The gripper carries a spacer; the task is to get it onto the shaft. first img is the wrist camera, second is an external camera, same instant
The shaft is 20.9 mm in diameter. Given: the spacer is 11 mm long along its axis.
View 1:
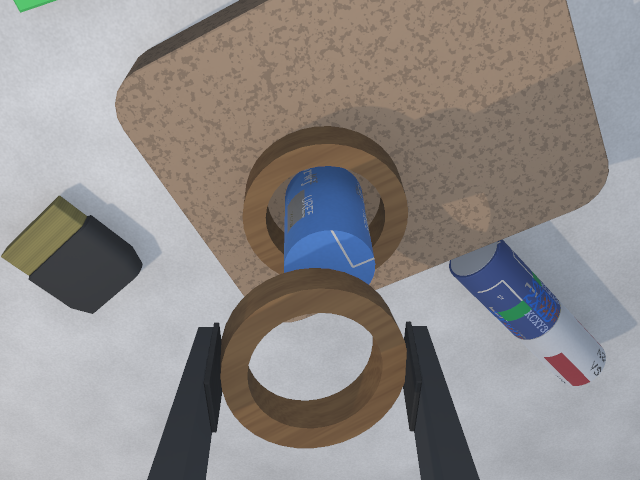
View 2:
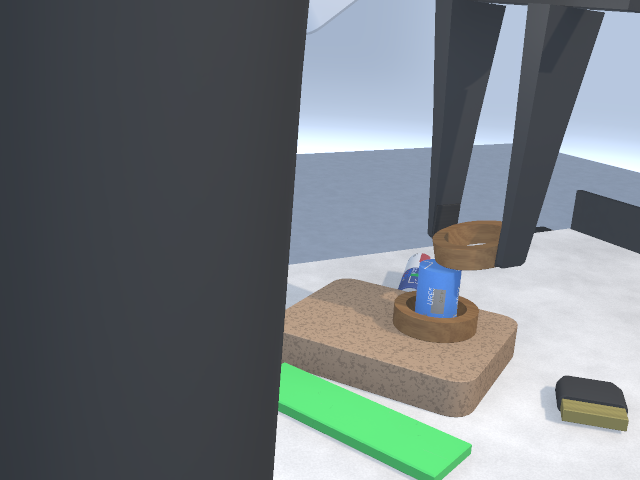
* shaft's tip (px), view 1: (329, 268)
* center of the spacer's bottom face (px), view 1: (309, 347)
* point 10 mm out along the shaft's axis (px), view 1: (331, 296)
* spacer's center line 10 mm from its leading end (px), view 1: (315, 371)
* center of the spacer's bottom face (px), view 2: (477, 254)
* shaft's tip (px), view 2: (440, 266)
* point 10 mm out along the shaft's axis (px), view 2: (442, 246)
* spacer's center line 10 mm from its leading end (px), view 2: (475, 235)
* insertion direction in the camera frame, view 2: [-0.05, 0.95, 0.30]
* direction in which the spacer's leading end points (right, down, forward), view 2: [0.16, 0.93, 0.32]
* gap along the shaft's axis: 4.7 mm
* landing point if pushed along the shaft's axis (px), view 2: (476, 263)
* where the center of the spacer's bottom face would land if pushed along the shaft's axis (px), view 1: (309, 334)

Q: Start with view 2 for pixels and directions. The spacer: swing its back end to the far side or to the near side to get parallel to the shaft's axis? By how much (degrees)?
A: far side, 4°

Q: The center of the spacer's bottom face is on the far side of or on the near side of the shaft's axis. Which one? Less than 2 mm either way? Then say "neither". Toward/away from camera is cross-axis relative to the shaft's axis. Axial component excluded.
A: far side

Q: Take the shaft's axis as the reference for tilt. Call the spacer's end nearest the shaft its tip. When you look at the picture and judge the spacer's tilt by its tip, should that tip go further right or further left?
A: The tip should go further left.

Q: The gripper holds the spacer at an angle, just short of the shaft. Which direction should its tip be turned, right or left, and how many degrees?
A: Left, 12 degrees
